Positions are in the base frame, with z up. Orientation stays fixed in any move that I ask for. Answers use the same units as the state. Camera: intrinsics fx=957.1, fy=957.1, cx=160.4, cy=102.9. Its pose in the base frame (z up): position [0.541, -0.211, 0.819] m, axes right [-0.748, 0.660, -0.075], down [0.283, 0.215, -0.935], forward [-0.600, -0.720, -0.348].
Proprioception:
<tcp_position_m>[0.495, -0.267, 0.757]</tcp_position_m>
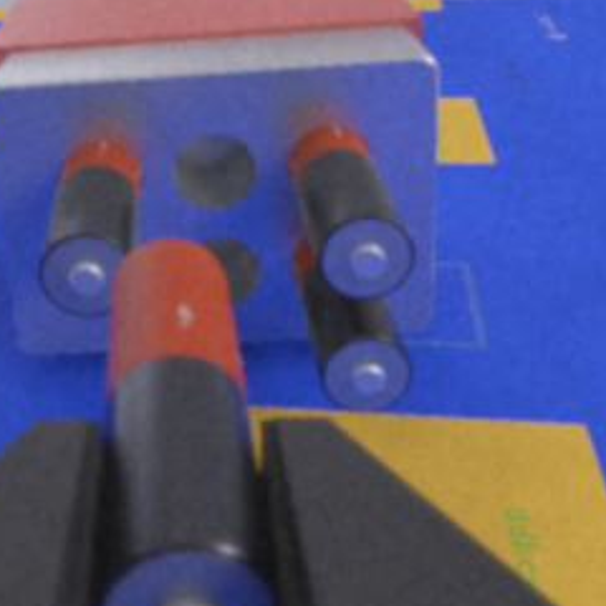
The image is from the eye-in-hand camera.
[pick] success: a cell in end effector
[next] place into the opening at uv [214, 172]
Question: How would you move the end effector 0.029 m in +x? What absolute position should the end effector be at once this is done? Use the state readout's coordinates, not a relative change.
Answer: [0.524, -0.267, 0.757]
